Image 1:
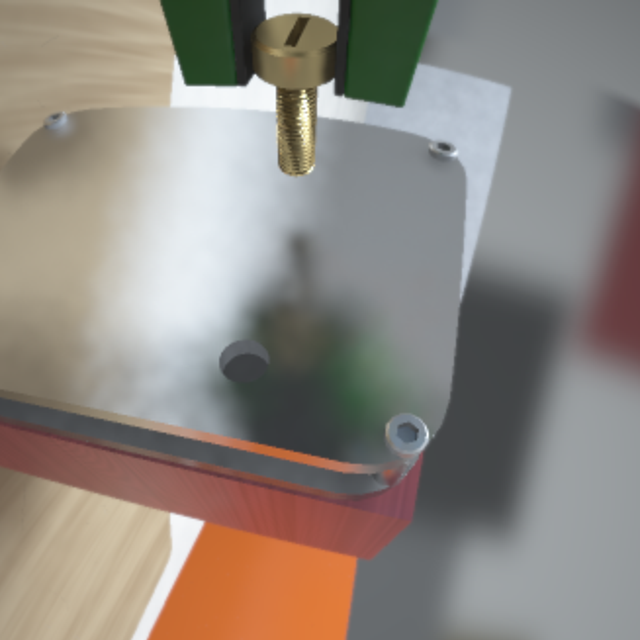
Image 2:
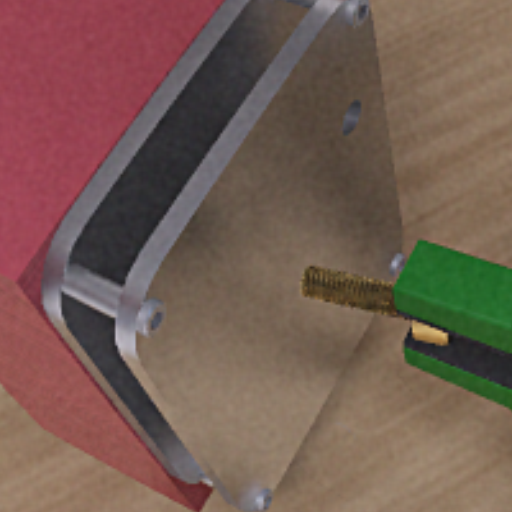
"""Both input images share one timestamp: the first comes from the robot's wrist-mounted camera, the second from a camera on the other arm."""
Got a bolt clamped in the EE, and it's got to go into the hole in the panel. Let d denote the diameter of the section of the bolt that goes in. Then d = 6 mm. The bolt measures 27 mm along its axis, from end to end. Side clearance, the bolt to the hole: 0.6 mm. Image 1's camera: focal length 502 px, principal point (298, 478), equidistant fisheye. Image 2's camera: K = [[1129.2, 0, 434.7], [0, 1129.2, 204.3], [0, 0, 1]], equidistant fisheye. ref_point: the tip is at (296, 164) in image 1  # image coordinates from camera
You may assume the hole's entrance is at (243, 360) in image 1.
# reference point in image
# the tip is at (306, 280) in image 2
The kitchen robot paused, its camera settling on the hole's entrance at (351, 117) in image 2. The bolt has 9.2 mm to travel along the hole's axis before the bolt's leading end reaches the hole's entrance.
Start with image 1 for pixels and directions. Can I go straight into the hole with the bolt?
Not yet. Tilt the bolt's rear end 10° away from the camera, pivoting on its tip. Move the bolt 9.8 mm left and 32.5 mm toward the camera. Then slide it straight in.
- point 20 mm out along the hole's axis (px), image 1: (227, 270)
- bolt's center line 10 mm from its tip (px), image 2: (360, 292)
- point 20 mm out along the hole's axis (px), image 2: (446, 152)
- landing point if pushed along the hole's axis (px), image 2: (261, 261)
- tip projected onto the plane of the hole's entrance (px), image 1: (296, 204)
